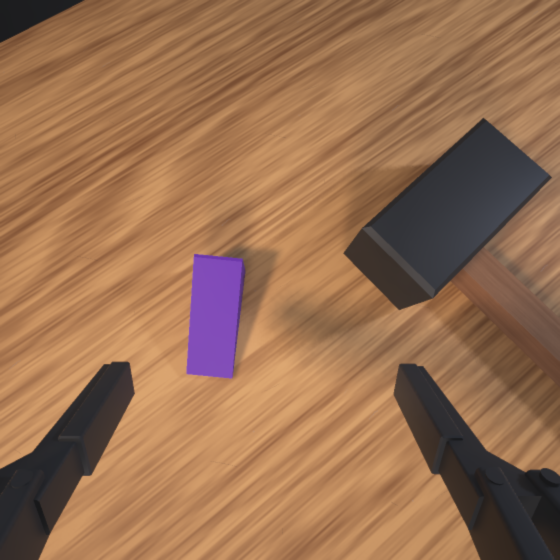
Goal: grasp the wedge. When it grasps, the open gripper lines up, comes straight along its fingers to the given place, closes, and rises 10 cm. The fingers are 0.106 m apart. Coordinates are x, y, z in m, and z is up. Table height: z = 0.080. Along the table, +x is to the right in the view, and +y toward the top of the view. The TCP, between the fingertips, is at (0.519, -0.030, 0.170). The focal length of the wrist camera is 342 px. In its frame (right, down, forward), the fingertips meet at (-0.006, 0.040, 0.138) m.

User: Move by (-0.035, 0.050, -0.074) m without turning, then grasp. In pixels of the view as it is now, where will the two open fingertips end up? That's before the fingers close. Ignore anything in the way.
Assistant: (128, 289) and (294, 292)

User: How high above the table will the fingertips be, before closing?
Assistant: 0.016 m

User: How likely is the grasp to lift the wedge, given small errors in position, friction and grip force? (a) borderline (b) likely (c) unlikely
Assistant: b

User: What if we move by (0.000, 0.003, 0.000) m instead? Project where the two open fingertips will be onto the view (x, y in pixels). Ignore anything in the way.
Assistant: (133, 369) and (395, 371)

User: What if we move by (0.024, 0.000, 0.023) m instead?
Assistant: (179, 382) and (488, 383)
